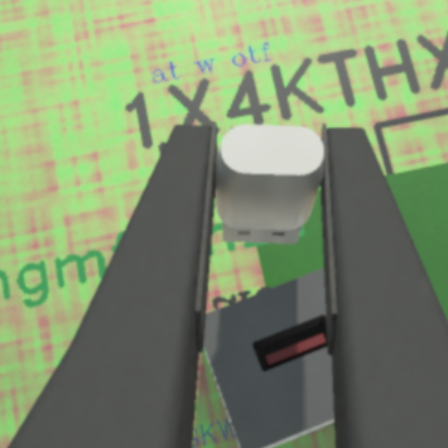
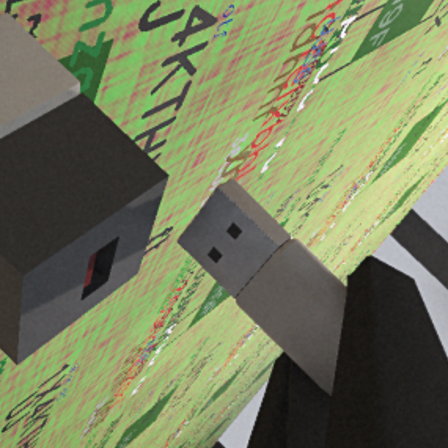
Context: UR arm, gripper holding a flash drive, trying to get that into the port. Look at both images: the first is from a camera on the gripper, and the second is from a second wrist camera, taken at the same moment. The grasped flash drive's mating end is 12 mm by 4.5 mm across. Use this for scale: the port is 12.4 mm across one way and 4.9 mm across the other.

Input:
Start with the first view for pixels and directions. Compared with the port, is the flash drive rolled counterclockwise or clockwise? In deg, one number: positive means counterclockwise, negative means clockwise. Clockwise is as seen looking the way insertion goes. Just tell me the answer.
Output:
-22
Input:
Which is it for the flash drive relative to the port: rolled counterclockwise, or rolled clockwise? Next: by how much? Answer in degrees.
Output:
Clockwise, 22°
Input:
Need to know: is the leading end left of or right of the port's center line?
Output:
Left
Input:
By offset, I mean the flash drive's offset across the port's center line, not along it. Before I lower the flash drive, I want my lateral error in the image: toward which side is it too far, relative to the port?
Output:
The left.
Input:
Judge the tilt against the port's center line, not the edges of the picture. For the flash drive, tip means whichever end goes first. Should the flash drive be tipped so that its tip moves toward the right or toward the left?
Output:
Its tip should move toward the right.
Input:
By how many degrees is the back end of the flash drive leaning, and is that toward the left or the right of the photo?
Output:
3°, toward the right.
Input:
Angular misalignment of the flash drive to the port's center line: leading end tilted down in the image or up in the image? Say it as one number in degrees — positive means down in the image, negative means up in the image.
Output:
2
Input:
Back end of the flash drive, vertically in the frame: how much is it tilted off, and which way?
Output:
2°, up
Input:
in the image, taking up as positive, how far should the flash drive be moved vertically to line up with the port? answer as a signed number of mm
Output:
-17.7 mm
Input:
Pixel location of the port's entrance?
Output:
(293, 342)
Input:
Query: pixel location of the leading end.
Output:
(259, 229)
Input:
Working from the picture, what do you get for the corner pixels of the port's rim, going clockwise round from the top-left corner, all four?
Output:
(251, 342), (324, 313), (336, 343), (262, 372)
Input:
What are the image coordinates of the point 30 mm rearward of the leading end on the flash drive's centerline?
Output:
(270, 165)
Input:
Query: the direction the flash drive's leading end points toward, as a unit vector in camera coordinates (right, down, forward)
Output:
[-0.05, 0.37, 0.93]
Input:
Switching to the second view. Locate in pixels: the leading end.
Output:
(203, 209)
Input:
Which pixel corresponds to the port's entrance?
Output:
(99, 269)
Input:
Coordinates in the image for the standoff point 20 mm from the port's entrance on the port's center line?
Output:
(210, 377)
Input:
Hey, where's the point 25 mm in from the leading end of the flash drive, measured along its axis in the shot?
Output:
(328, 333)
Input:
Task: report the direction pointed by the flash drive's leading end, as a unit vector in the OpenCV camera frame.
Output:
[-0.71, -0.70, -0.01]
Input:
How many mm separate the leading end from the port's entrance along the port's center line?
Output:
1.5 mm
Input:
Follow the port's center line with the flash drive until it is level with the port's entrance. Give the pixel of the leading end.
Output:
(196, 202)
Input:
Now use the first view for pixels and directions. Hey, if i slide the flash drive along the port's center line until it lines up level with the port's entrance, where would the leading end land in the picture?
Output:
(259, 231)
